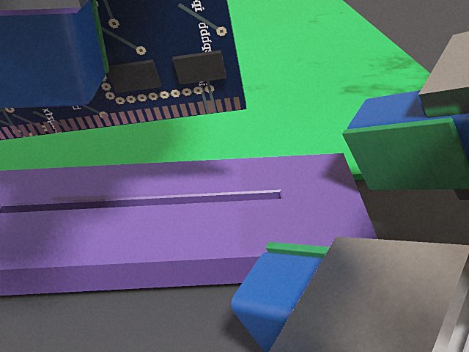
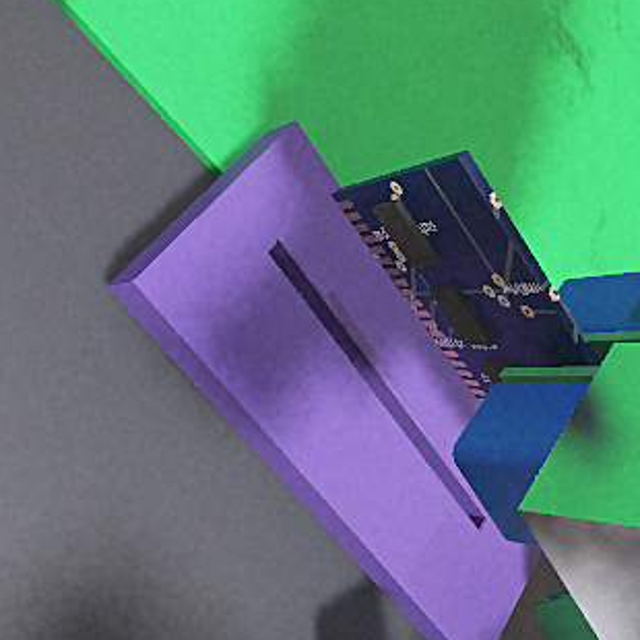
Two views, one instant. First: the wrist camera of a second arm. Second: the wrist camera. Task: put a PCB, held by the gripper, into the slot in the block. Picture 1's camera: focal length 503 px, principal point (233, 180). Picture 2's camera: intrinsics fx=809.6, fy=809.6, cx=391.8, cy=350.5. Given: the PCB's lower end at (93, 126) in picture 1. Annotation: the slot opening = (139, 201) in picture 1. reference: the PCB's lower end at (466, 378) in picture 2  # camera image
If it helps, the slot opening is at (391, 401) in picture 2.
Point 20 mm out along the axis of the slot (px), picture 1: (127, 134)
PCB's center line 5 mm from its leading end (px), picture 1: (85, 110)
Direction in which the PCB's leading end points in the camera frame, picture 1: [0.16, 0.65, 0.74]
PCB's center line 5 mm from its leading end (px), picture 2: (485, 380)
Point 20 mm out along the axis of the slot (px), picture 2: (475, 403)
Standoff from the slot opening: 23.1 mm
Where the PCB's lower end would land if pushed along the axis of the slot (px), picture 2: (368, 378)
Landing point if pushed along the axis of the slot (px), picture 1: (111, 205)
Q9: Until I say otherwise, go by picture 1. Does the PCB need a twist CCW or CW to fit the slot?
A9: It needs a 3° twist CCW.
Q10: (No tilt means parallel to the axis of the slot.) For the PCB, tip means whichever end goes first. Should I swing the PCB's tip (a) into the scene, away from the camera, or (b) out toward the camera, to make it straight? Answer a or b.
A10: b
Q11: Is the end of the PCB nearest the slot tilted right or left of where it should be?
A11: right
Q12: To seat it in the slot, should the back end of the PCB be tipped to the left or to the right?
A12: right
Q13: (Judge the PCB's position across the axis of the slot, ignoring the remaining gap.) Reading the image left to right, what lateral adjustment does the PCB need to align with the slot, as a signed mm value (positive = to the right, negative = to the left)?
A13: +7.2 mm
